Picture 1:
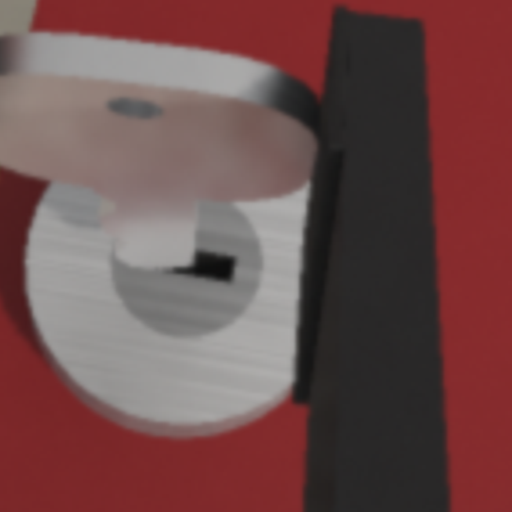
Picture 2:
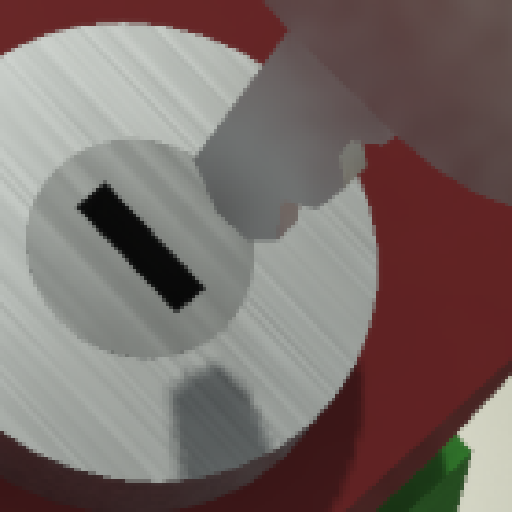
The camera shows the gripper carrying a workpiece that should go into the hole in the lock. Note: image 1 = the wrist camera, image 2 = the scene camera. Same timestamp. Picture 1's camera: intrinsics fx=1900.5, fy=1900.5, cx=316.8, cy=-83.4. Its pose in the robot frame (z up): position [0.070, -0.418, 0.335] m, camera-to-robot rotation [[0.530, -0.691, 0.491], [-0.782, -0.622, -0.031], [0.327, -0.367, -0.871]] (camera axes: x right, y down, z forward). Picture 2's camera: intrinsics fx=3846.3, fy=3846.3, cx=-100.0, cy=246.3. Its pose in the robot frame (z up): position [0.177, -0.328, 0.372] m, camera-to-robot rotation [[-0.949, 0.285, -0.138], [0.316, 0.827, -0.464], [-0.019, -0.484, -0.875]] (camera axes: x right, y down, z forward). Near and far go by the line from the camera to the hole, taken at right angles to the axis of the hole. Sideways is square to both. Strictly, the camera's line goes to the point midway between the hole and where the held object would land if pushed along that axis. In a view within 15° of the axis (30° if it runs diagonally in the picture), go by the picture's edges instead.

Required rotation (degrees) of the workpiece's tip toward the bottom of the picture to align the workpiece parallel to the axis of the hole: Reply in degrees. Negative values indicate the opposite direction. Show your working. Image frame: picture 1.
Tip at [146, 257]
50 mm back along its center line: [136, 66]
If it were straight, that would be at [169, 63]
The difference has a component of 3.5 px toward the bottom of the picture
At about 14.22 px/mm, that's 3.5 / 14.22 = 0.2 mm
Its rear end leans asin(0.2 / 50) = 0° that way
So: 0

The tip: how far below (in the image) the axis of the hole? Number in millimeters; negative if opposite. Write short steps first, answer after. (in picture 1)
Tip at [146, 257], hole at [186, 261]
Gap along the axis ≈ 8.9 mm
Pushed straight in, it lands at [143, 281]
Its miss has a component of 21.5 px toward the bottom of the picture
Scale that way ≈ 10.44 px/mm
Offset = 21.5 / 10.44 = 2.1 mm
So: 2.1

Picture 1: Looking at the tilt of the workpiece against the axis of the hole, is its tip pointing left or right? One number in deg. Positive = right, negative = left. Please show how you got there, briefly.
Tip at [146, 257]
50 mm back along its center line: [136, 66]
If it were straight, that would be at [169, 63]
The difference has a component of 32.7 px left
At about 15.17 px/mm, that's 32.7 / 15.17 = 2.2 mm
Its rear end leans asin(2.2 / 50) = 3° that way, so its tip points right
So: 3

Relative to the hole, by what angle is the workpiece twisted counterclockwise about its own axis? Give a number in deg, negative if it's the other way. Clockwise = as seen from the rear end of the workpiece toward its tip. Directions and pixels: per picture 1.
3

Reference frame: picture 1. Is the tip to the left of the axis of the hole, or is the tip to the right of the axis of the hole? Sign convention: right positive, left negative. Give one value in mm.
-4.0
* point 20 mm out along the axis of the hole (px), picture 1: [198, 201]
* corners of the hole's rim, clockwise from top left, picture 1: [141, 239], [236, 256], [232, 283], [136, 266]
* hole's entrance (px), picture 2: [140, 247]
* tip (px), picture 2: [241, 215]
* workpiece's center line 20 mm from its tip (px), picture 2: [333, 101]
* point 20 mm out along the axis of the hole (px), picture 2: [208, 131]
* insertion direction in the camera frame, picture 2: [-0.14, 0.33, 0.93]
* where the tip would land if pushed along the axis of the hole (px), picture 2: [210, 264]
